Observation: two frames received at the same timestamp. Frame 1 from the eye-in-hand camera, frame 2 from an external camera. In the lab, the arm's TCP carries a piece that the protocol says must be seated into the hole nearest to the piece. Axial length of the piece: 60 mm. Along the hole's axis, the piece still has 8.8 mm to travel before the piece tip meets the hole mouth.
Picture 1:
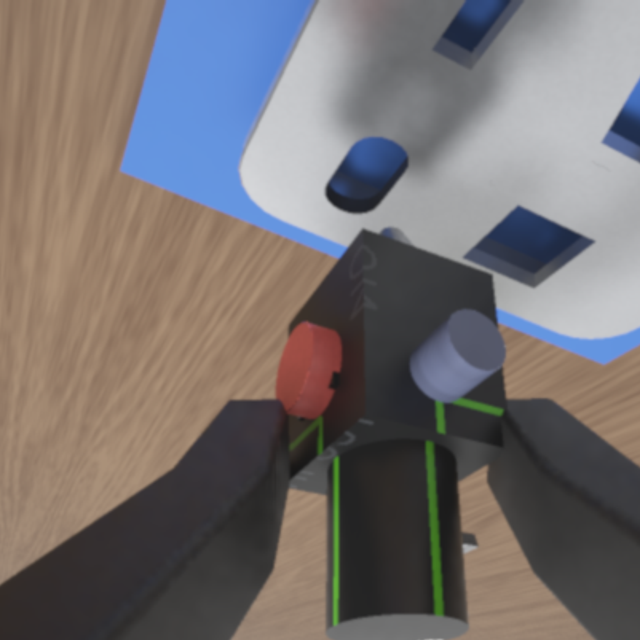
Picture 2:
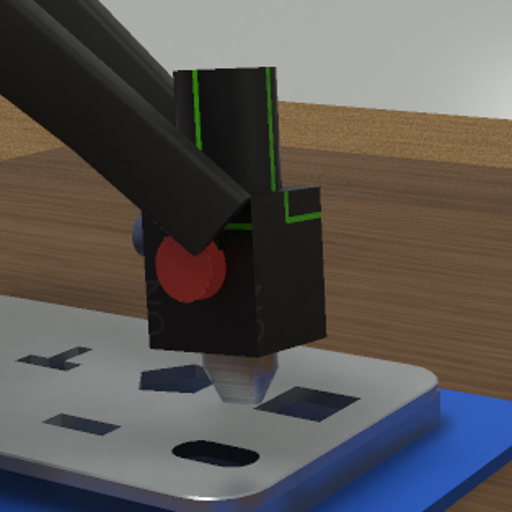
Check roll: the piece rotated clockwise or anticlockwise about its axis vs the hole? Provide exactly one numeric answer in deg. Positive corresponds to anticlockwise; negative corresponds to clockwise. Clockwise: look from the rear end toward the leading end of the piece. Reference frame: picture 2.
-1

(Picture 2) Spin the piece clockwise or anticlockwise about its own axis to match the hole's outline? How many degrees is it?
1 deg anticlockwise

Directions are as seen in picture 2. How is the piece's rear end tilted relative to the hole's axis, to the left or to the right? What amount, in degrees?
1 deg left

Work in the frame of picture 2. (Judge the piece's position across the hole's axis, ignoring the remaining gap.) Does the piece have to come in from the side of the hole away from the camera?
Yes

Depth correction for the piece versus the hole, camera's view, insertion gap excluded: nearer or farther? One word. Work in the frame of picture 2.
nearer

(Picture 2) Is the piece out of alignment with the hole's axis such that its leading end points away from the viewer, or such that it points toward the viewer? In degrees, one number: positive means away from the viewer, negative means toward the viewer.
-8

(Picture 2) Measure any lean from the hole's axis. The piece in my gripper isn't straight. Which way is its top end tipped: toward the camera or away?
Away from the camera.

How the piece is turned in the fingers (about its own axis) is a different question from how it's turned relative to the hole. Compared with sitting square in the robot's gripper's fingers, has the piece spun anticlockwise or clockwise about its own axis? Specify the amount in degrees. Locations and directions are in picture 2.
27 deg clockwise

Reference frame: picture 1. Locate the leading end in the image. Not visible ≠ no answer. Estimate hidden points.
(383, 244)

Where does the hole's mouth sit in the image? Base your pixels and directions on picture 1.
(365, 177)

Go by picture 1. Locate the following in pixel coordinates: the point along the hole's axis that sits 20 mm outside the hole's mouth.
(349, 283)

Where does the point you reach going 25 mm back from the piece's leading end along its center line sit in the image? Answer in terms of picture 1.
(387, 381)

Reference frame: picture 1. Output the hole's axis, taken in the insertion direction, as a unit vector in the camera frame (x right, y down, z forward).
[0.13, -0.91, 0.39]

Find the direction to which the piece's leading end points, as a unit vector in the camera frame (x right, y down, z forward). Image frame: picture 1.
[0.01, -0.90, 0.43]

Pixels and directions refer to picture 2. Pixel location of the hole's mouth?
(215, 453)

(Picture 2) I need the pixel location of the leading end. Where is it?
(242, 401)

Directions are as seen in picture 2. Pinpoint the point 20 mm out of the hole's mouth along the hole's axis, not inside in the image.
(211, 349)

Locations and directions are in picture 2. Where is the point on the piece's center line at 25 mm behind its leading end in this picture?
(234, 266)

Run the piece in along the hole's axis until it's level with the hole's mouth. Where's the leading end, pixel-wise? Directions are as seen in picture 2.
(243, 446)

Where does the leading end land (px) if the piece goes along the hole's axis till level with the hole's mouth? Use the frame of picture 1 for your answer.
(389, 200)

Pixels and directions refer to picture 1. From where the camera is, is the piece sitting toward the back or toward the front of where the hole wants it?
back

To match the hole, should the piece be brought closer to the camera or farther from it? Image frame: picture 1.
Closer
